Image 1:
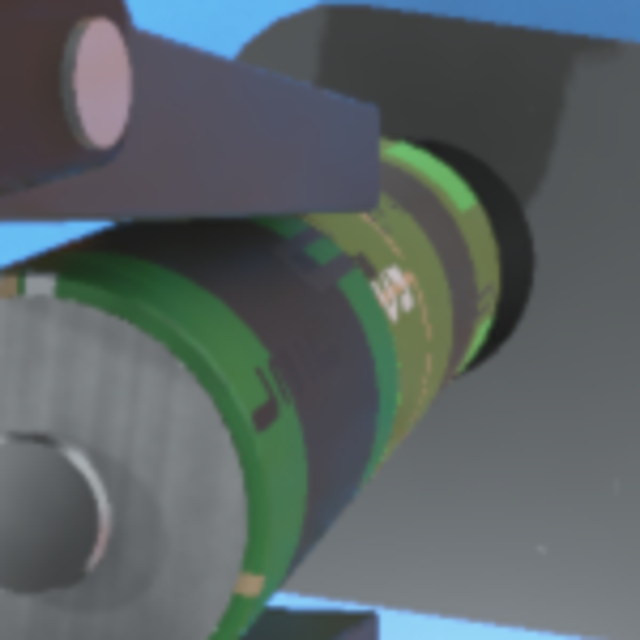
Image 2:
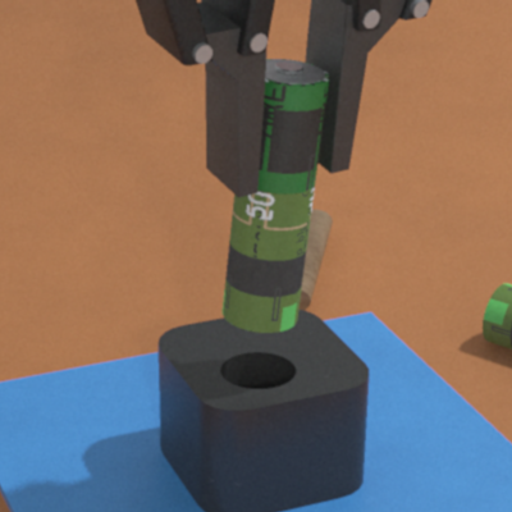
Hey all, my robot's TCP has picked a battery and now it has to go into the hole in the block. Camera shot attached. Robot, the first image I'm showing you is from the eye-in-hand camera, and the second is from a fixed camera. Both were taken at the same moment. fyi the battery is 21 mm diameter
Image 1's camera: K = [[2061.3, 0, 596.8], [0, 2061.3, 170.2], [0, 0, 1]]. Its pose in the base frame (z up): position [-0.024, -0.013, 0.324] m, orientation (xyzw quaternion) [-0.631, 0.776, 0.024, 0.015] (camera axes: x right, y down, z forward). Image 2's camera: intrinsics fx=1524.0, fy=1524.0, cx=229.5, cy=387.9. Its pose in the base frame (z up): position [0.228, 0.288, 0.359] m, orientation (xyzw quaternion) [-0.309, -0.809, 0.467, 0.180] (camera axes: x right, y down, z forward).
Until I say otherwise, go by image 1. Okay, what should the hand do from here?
Swing the battery's tail end 2° right and 5° up in the image, pivoting on its tip. Move the battery 0.9 mm right. Then guide it straight in.
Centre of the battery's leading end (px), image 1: (365,271)
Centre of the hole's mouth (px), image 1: (410,262)
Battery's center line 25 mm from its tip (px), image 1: (286,328)
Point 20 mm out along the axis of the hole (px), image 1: (372,278)
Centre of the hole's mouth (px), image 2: (258,370)
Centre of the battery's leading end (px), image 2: (259,316)
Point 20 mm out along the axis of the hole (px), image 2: (259,307)
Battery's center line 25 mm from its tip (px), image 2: (269,233)
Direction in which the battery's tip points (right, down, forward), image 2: [-0.09, 0.87, 0.49]
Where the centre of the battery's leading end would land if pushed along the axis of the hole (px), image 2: (258,372)
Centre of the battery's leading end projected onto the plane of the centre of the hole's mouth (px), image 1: (399,257)
